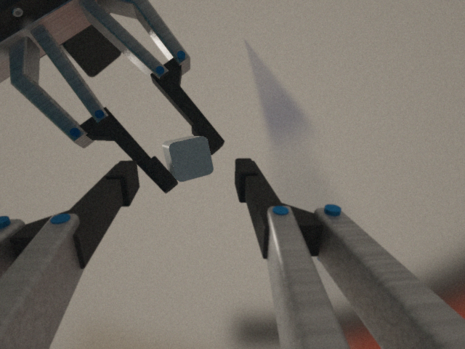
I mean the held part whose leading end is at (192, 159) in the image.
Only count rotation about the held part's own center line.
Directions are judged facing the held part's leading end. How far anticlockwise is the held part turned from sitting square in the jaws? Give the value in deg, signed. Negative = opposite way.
-26

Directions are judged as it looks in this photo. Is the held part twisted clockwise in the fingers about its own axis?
yes
